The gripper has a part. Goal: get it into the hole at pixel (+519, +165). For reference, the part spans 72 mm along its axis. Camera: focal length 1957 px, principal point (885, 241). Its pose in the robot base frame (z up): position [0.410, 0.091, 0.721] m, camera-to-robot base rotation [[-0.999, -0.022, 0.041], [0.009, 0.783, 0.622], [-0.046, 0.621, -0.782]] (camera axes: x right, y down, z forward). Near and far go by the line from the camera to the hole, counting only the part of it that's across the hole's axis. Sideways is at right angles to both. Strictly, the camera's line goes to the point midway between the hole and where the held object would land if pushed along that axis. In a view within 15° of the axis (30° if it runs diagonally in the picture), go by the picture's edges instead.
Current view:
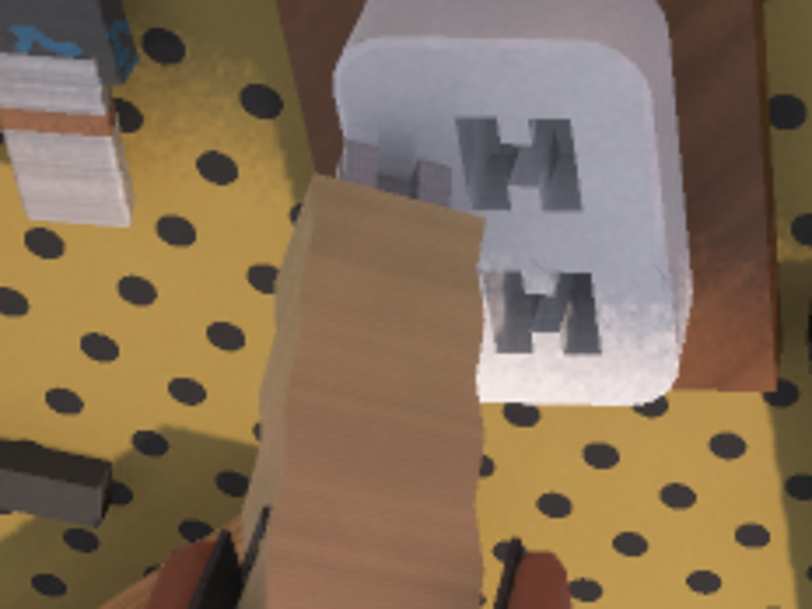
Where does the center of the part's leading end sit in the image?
(384, 191)
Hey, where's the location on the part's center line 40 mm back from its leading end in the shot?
(361, 500)
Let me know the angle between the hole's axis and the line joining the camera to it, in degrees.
38 degrees
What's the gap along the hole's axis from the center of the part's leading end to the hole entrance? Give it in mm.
1 mm
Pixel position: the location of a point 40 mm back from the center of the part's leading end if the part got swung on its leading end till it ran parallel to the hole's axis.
(254, 509)
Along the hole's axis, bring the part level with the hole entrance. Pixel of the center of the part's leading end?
(388, 182)
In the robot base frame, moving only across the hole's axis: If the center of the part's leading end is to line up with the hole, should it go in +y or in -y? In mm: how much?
-y, 2 mm
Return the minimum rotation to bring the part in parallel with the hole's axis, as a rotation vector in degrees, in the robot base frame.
[-1, 12, 0]
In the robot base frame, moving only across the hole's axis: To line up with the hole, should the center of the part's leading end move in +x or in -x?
-x
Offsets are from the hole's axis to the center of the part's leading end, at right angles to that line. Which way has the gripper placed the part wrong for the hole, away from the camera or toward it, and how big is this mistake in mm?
Away from the camera, 7 mm.
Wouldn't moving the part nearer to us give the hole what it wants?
Yes
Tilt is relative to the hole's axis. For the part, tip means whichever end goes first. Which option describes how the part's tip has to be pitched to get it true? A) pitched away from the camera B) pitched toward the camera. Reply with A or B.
B
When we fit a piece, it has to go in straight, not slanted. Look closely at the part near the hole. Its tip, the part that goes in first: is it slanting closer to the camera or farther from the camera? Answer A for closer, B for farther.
B
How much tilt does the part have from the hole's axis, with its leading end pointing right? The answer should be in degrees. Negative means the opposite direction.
-10
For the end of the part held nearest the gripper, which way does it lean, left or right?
right
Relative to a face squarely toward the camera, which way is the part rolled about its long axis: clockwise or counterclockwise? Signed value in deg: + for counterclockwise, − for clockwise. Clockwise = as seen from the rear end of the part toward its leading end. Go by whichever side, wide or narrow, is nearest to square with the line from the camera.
-13
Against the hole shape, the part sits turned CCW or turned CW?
CW
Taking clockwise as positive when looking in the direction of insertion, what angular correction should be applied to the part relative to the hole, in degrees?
-26°
